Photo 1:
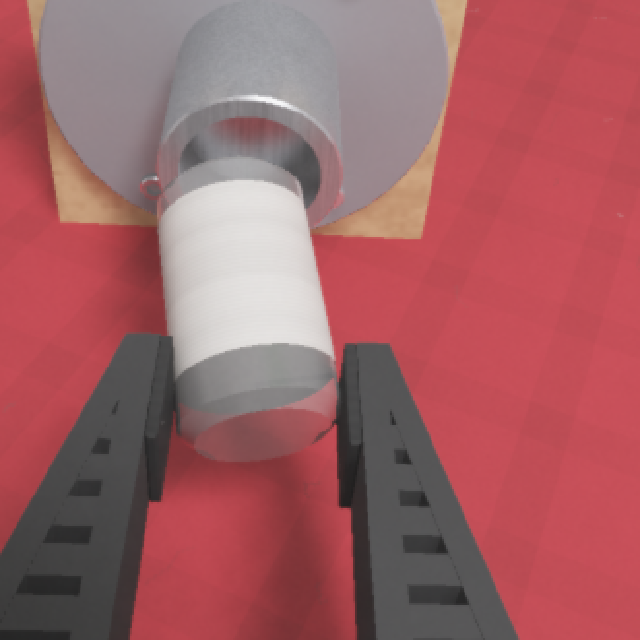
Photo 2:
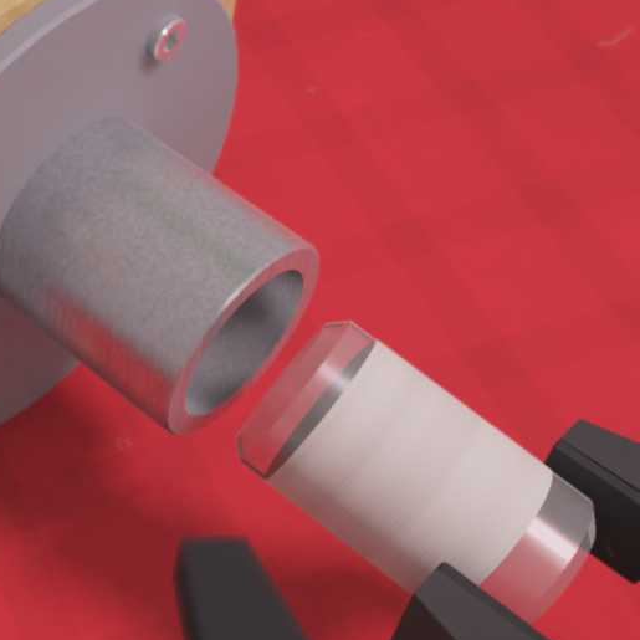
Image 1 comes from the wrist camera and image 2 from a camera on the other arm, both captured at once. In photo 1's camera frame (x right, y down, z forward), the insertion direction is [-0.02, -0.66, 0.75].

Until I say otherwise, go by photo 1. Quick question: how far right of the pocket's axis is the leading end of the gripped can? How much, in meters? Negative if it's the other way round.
-0.0031
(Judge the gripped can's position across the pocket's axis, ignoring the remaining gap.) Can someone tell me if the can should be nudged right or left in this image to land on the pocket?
It should be nudged right.
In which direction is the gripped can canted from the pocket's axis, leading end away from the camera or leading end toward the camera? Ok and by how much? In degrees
toward, 15 deg
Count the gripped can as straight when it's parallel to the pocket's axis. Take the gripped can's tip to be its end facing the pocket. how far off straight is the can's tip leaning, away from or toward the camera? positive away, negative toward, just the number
-15°
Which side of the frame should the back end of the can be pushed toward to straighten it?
Left
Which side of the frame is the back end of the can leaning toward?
Right
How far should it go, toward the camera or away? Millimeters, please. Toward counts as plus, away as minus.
-2.4 mm
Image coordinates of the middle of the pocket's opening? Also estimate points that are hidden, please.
(250, 176)
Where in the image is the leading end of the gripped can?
(228, 192)
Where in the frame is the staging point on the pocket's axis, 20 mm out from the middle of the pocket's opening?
(243, 262)
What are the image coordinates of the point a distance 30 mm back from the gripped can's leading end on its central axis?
(254, 374)
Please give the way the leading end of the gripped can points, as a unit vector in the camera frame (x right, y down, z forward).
[-0.17, -0.83, 0.53]
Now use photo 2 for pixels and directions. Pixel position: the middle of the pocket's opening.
(245, 344)
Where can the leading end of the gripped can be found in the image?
(280, 380)
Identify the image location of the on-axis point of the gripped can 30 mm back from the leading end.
(482, 534)
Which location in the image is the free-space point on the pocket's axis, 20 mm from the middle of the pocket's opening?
(372, 439)
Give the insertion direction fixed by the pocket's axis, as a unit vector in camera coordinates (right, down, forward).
[-0.69, -0.58, 0.43]
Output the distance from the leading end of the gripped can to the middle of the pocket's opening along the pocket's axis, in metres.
0.0076 m
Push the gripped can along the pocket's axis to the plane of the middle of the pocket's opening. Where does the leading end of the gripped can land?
(232, 345)
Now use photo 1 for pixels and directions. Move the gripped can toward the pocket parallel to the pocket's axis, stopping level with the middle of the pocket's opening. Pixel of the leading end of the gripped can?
(231, 162)
